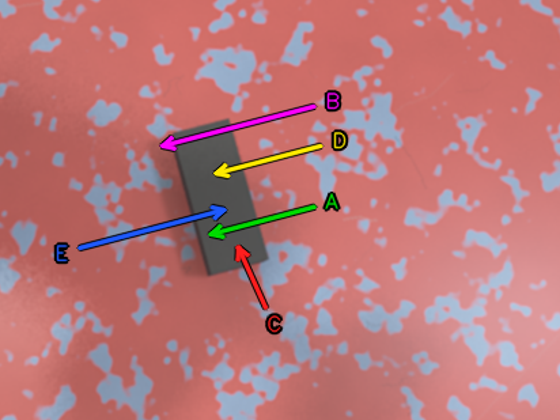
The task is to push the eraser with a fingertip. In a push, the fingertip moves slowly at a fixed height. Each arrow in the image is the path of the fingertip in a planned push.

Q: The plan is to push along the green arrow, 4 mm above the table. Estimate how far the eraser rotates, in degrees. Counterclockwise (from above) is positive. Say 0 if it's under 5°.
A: -48
